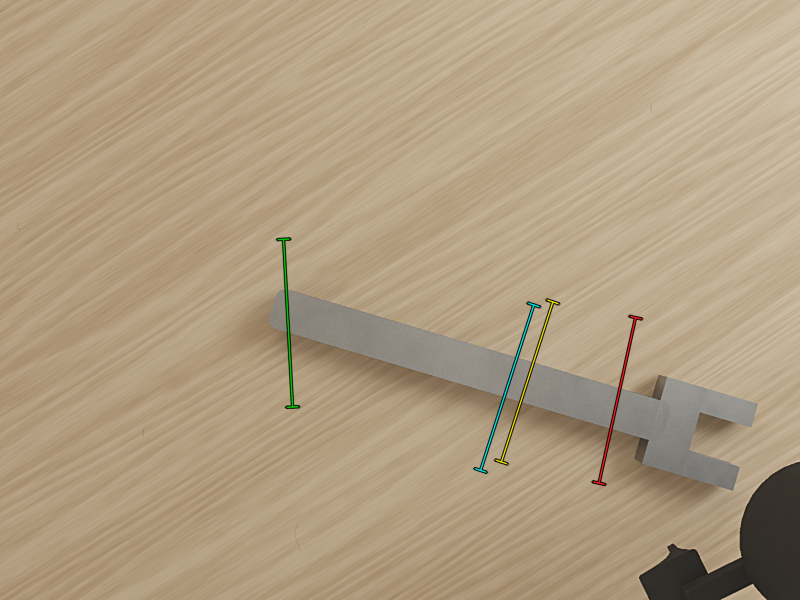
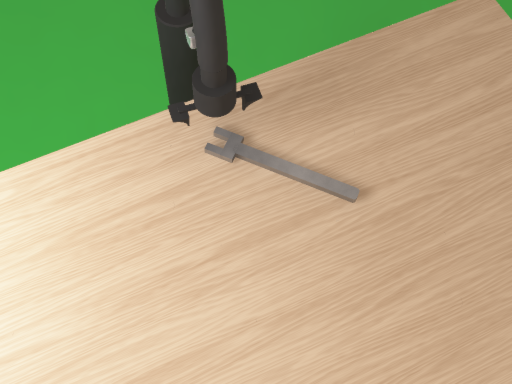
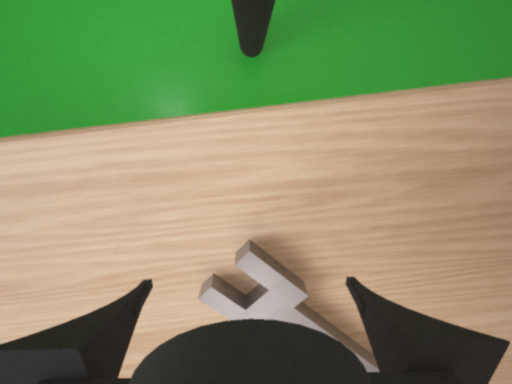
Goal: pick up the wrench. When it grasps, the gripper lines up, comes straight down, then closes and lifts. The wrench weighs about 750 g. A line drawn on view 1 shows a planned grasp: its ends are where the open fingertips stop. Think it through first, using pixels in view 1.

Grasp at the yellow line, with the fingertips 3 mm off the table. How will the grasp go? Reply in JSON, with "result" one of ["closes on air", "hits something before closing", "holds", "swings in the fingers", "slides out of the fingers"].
Open fingertips: [501, 461] and [552, 301]
Way in: clear.
The fingers overlap it by 10 mm from their tips.
Width at the pads: 22 mm
Once gripped, the pads press on it head-on.
Weight: about 750 g
Center of mass: [528, 382], 2 mm horizontally from the middle of where it's gripped
The pads can hold that.
Answer: {"result": "holds"}
